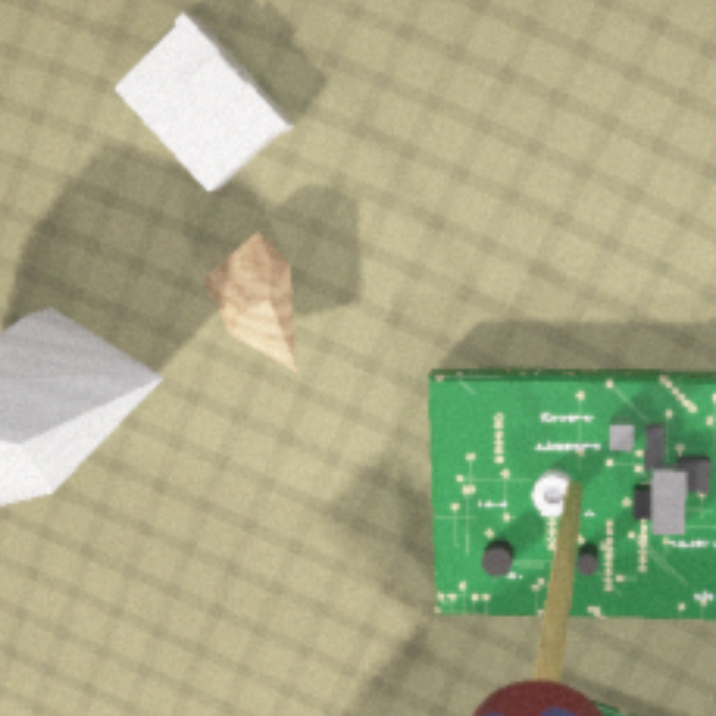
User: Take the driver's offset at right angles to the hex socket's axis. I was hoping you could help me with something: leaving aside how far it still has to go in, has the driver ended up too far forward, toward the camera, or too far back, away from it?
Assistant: forward

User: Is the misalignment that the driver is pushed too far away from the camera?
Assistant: No

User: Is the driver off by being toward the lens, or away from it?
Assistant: Toward the lens, 2 mm.

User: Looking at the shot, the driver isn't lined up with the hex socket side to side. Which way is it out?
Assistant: Right
